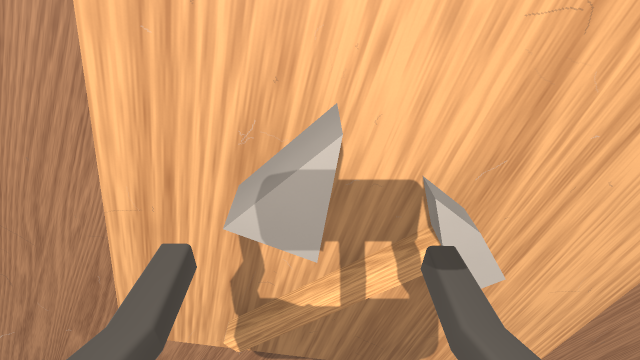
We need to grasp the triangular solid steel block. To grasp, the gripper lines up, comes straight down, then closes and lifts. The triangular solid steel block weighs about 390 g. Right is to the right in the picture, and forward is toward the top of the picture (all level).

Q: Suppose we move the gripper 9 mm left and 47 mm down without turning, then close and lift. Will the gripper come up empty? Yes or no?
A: No

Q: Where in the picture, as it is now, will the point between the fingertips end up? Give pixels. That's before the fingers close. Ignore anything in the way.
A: (291, 181)

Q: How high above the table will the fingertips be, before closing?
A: 15 mm

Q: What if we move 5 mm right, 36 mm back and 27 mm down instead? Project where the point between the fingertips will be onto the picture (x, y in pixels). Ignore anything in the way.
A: (323, 266)

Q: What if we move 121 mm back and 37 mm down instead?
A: (314, 342)

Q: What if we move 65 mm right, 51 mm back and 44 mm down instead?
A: (429, 259)

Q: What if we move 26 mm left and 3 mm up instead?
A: (232, 265)
